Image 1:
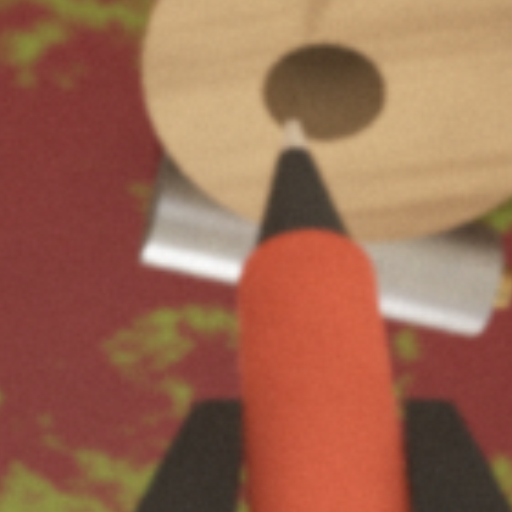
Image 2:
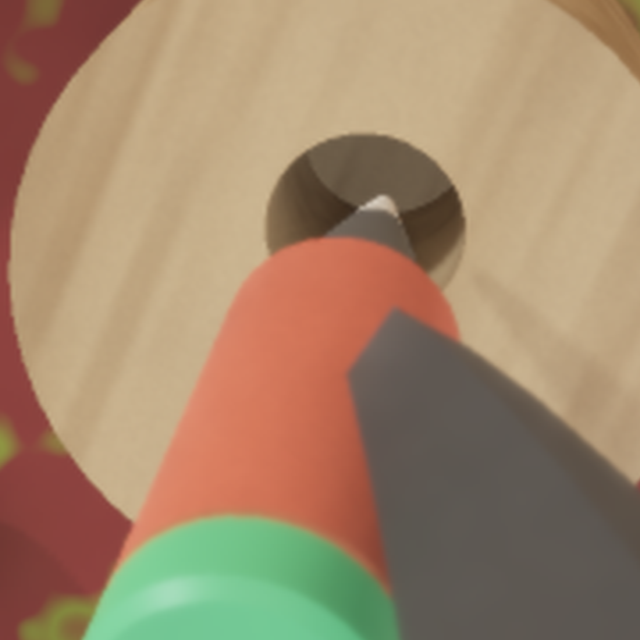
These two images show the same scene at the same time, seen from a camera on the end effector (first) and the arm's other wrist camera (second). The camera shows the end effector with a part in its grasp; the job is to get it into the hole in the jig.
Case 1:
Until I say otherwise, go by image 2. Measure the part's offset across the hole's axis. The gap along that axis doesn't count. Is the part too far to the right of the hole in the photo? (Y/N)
Y

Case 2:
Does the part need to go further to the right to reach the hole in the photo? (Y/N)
N

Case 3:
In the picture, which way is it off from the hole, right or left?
right

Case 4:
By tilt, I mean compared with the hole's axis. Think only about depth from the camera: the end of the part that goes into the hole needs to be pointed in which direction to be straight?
Away from the camera

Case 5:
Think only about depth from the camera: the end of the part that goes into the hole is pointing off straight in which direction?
Toward the camera

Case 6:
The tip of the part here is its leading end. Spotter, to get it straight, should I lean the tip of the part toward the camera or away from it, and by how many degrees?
Away from the camera, 4.2°

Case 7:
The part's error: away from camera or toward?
Toward the camera.
